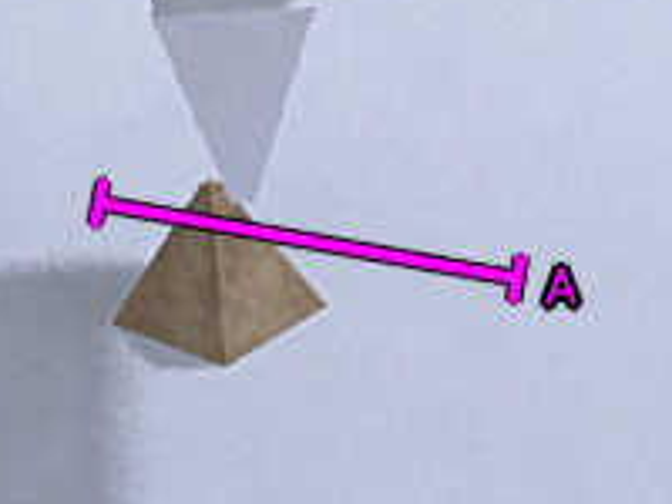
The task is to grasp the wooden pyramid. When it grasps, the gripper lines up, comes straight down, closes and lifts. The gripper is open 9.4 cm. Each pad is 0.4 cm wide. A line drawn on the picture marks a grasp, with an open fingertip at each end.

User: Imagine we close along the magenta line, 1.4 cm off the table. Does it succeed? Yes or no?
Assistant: No
